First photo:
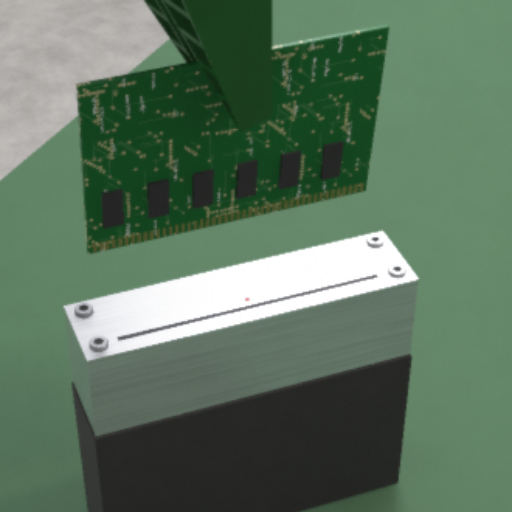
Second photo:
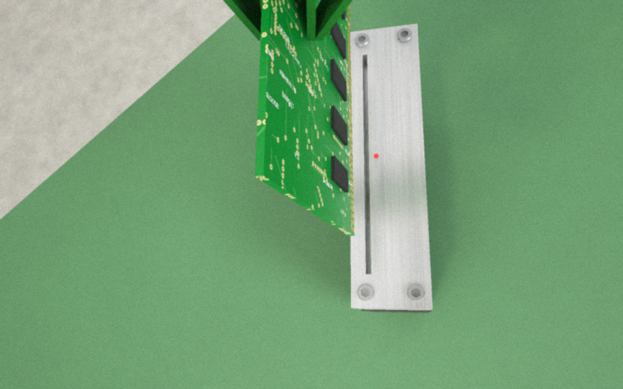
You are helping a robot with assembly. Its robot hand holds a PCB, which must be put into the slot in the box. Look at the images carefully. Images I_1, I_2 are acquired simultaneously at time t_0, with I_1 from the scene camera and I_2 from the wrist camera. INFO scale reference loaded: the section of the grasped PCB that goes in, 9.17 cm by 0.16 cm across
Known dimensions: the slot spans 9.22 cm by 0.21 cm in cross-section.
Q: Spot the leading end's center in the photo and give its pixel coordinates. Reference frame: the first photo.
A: (230, 220)
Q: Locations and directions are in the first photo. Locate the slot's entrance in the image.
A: (251, 306)
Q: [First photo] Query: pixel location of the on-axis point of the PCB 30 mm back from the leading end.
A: (233, 144)
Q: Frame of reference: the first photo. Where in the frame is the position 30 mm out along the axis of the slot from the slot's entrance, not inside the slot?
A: (251, 233)
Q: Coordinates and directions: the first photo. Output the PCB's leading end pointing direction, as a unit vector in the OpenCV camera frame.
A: [-0.05, 0.66, 0.75]
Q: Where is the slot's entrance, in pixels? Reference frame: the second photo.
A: (366, 156)
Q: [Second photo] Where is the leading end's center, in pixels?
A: (349, 95)
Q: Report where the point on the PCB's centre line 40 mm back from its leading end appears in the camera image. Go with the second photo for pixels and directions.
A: (306, 18)
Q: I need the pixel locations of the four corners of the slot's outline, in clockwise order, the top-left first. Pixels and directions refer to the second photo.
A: (362, 58), (367, 58), (371, 269), (365, 269)
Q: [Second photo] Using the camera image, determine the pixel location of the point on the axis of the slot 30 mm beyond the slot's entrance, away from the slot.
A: (356, 126)
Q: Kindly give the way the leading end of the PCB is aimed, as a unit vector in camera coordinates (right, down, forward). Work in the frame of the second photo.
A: [0.34, 0.25, 0.91]
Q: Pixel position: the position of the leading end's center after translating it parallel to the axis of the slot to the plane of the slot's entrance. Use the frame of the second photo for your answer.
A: (362, 139)
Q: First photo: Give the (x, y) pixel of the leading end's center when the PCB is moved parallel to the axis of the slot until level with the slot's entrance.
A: (231, 314)
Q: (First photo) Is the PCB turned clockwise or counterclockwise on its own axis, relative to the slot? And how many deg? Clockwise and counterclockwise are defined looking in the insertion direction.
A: counterclockwise, 1°
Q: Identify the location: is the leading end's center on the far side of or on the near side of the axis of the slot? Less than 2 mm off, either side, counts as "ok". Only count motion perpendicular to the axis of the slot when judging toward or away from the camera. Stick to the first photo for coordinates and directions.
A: near side
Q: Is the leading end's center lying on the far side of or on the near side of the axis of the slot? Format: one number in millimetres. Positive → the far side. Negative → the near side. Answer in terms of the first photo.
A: -4
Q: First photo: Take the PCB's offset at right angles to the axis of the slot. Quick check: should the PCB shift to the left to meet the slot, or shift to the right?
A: It should shift to the right.
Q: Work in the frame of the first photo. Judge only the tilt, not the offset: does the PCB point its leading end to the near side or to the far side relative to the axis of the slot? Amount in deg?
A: far side, 6°
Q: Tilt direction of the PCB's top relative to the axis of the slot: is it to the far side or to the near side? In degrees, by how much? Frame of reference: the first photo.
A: near side, 6°
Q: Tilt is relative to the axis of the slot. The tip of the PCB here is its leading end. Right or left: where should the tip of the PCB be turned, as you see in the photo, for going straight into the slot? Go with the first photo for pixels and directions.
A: right
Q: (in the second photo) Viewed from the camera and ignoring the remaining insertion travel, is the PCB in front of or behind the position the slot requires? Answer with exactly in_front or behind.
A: behind
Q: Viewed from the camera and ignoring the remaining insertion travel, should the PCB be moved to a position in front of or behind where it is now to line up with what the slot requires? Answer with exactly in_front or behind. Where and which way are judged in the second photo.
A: in_front
